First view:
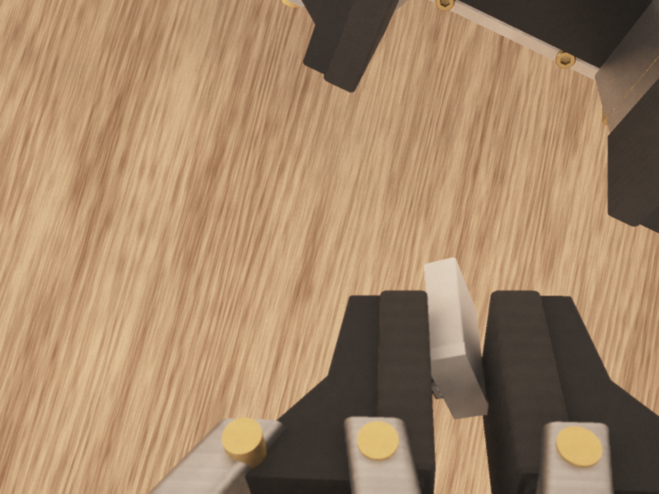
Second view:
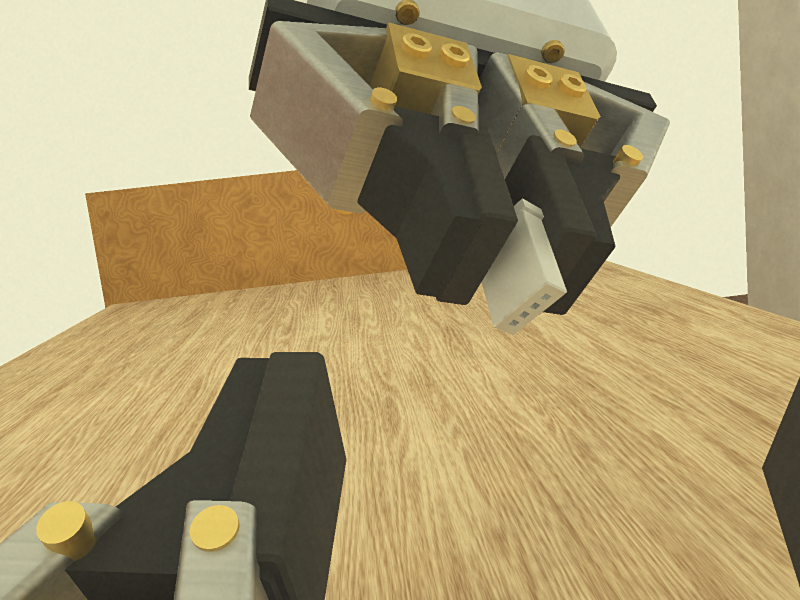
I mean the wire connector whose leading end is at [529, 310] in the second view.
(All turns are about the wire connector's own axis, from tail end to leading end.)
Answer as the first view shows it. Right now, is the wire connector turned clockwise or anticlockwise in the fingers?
anticlockwise

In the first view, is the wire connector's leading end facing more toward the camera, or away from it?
away

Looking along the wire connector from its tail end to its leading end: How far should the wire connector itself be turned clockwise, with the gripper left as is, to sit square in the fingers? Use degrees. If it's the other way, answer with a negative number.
+19
